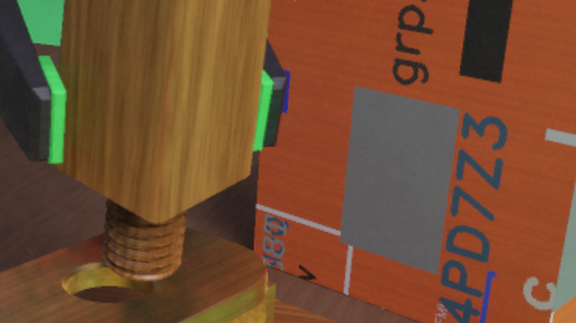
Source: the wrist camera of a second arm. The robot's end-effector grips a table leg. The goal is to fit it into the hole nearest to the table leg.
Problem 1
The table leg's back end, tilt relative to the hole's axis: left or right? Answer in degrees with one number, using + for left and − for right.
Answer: -4
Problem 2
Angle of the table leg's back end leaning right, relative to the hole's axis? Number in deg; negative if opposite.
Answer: 4
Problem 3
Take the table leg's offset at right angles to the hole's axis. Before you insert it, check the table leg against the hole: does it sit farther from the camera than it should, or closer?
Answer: Farther
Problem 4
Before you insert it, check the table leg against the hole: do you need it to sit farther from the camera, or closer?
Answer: Closer
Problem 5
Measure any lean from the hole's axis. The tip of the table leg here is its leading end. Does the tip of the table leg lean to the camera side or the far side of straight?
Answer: It leans to the far side, by 12°.
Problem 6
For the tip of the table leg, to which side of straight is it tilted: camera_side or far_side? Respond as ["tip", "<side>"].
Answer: ["tip", "far_side"]
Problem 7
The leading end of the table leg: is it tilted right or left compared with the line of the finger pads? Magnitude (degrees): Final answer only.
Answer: 0 degrees
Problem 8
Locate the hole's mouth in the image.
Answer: (110, 281)
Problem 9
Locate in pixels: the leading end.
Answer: (141, 259)
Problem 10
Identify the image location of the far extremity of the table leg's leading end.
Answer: (141, 238)
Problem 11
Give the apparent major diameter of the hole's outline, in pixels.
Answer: 87 px
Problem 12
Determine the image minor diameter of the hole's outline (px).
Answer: 37 px
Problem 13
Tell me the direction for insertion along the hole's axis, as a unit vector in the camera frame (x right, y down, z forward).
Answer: [-0.02, 0.93, 0.37]
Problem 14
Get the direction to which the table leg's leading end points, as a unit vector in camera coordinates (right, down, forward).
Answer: [-0.09, 0.83, 0.55]
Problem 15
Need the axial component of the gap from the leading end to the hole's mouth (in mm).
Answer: 2 mm
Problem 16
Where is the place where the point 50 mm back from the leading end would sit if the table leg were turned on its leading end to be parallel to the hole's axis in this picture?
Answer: (147, 7)
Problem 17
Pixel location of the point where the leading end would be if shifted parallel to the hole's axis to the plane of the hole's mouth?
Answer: (141, 266)
